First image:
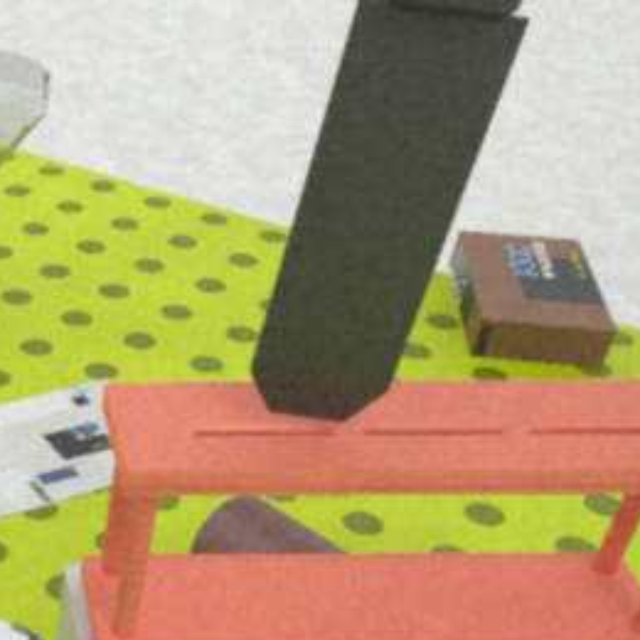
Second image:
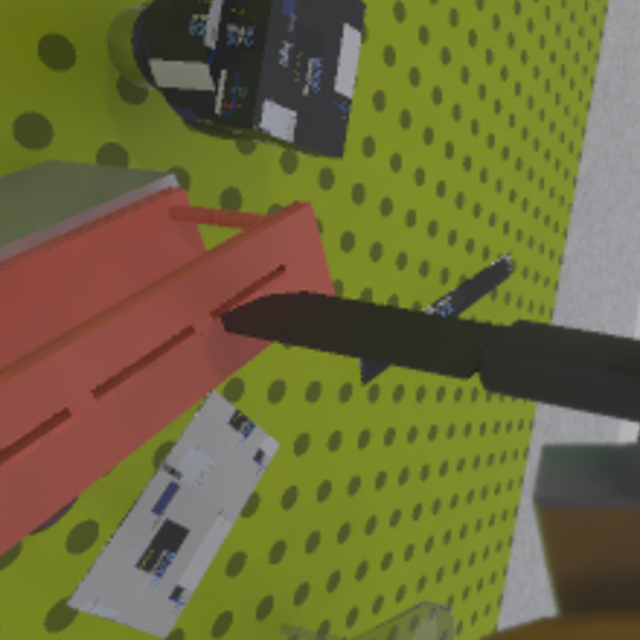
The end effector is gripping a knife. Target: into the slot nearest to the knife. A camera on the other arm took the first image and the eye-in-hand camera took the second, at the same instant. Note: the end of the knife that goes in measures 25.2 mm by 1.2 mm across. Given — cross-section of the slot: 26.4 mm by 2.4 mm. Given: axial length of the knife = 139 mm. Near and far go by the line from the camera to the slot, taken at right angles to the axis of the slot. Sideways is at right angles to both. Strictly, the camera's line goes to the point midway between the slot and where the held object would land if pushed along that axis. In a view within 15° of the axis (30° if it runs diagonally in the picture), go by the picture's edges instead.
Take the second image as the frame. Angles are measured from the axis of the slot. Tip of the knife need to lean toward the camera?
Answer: Yes
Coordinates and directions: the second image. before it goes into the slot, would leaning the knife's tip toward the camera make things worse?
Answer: no
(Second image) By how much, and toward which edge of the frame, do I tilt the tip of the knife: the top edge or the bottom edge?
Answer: 2° toward the bottom edge
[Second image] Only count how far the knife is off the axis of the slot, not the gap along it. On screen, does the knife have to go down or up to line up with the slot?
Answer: Up
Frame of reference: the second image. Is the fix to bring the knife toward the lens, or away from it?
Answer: Away from the lens, 6 mm.
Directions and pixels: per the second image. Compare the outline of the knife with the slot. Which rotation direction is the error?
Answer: Clockwise
